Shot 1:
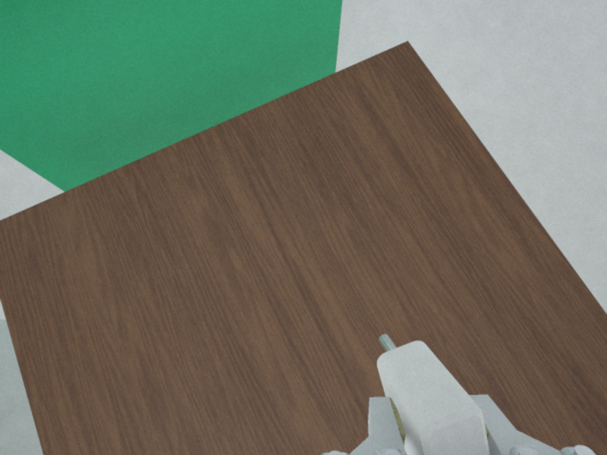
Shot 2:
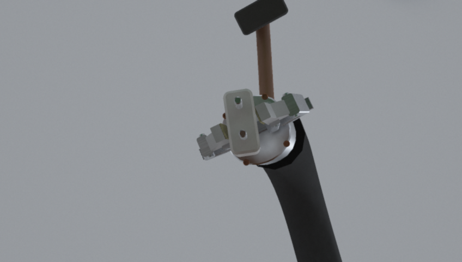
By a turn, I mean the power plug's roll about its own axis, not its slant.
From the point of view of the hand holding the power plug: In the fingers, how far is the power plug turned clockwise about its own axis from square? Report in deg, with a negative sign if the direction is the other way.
-16
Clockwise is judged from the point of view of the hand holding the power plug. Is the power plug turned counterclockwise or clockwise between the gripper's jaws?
counterclockwise
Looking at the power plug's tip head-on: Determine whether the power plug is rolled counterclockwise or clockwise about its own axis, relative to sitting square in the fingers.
clockwise
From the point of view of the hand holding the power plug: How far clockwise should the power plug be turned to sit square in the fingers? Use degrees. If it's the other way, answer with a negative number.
16
